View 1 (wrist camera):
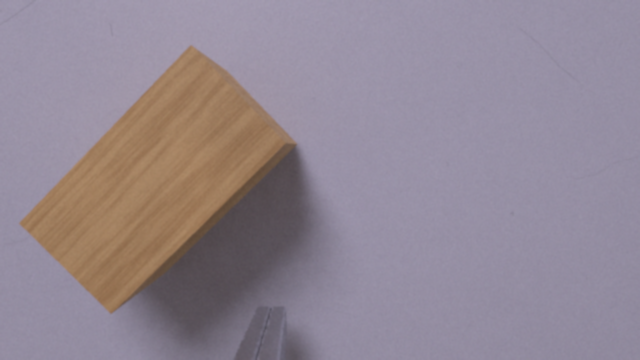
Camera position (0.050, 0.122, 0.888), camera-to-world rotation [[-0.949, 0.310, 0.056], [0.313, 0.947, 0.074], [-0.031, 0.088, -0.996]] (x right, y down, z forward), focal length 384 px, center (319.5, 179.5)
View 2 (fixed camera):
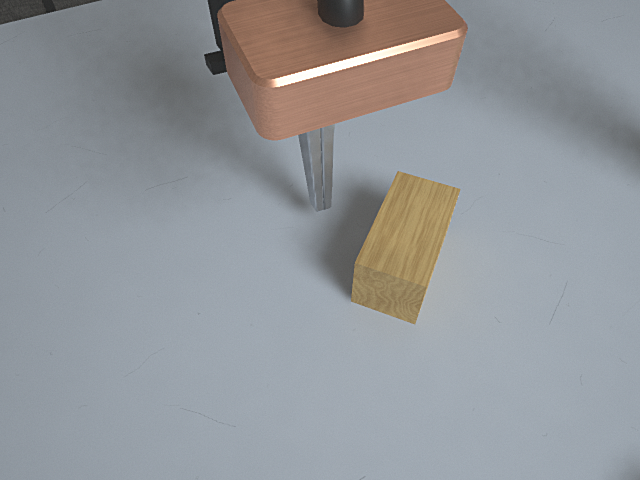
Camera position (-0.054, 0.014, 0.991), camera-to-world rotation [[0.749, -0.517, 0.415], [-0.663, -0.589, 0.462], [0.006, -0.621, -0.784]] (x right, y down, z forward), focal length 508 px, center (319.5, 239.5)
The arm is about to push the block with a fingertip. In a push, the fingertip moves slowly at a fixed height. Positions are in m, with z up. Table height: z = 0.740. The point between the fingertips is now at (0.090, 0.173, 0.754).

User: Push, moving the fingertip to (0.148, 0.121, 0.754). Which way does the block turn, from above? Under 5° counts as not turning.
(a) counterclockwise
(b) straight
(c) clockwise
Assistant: c
